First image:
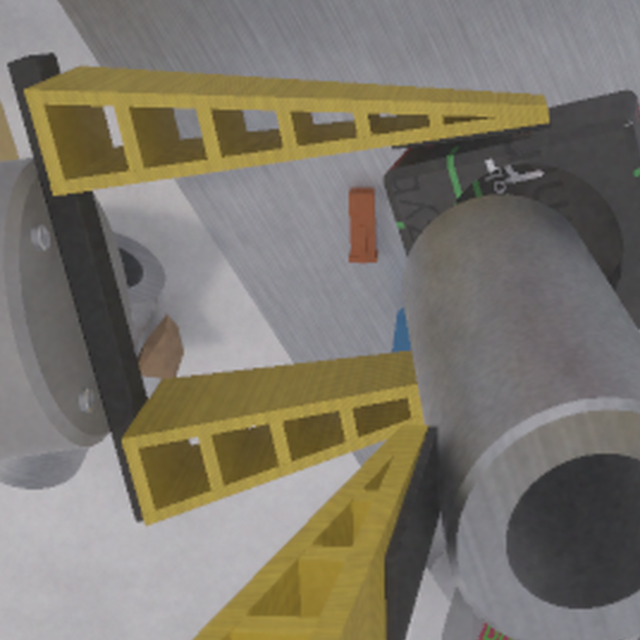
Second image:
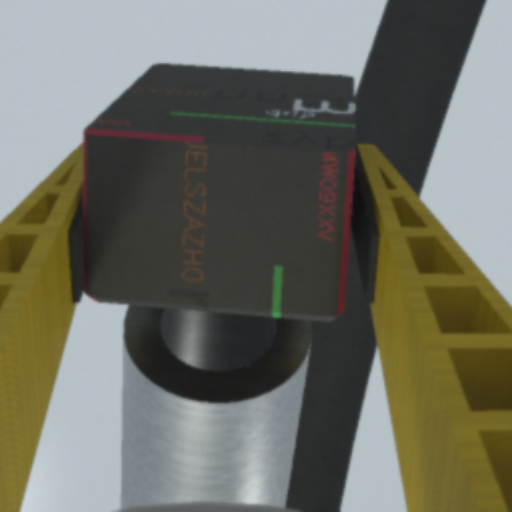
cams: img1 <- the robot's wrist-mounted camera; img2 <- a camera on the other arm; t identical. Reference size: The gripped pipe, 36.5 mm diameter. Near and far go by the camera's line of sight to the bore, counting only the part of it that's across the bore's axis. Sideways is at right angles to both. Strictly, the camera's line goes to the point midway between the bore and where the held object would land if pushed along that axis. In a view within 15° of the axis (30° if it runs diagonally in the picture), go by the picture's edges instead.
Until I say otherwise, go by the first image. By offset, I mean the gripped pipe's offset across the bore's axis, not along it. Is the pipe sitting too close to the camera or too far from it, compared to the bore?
Too far
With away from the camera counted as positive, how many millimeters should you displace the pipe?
-4.2 mm
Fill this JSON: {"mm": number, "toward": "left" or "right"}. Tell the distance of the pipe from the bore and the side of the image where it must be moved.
{"mm": 4.0, "toward": "right"}
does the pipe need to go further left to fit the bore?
no
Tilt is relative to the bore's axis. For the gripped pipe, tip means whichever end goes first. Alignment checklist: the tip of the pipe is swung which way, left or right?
left
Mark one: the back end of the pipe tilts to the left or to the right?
right
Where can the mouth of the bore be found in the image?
[533, 251]
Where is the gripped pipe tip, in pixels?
[498, 285]
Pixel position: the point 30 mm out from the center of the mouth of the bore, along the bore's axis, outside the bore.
[514, 305]
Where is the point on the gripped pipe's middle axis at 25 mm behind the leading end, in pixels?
[518, 334]
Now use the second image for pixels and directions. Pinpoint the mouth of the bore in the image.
[231, 249]
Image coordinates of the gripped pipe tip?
[218, 324]
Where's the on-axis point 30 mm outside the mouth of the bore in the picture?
[226, 385]
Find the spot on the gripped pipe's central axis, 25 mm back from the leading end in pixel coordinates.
[211, 412]
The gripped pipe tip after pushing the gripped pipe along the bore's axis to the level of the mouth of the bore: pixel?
[221, 262]
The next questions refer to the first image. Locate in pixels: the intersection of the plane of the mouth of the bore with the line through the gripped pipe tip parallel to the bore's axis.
[507, 263]
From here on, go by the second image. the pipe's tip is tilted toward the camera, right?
yes
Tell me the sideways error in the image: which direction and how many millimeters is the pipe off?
Left, 1.9 mm
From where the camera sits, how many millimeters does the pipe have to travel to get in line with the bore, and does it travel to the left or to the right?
1.9 mm, to the right
